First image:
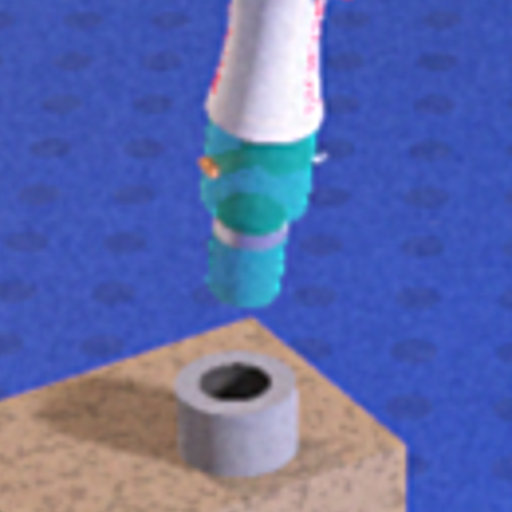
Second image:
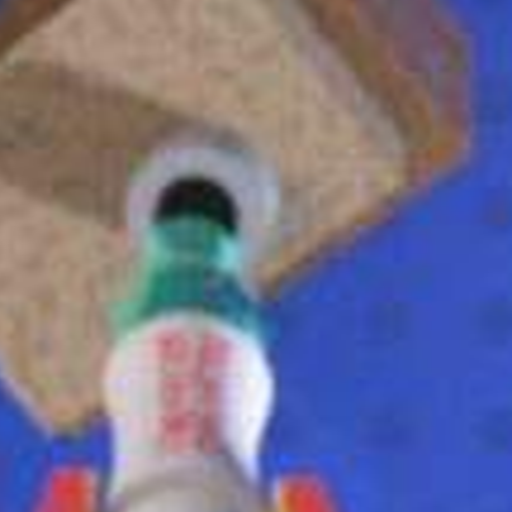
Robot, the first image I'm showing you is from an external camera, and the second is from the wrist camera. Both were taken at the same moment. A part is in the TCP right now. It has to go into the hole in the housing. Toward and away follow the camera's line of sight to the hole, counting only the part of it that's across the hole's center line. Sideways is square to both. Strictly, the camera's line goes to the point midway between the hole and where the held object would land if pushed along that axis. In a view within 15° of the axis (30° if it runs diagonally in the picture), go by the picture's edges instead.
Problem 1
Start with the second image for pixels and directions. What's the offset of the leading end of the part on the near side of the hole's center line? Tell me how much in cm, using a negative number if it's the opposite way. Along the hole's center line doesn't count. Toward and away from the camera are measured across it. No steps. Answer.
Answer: 0.1
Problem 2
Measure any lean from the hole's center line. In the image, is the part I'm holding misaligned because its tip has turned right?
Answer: No
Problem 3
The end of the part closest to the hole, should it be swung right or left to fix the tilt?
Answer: It should be swung right.
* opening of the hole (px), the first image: (235, 382)
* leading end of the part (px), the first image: (242, 287)
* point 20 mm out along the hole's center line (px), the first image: (231, 283)
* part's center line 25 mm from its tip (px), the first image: (256, 169)
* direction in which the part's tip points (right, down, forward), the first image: [0.00, 0.79, 0.61]
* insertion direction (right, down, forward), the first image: [0.11, 0.86, 0.50]
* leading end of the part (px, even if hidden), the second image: (188, 258)
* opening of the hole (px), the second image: (196, 217)
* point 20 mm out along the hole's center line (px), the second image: (174, 259)
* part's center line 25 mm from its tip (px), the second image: (187, 341)
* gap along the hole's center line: 1.9 cm
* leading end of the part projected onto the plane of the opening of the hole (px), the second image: (209, 218)
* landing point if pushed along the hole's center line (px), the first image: (246, 383)
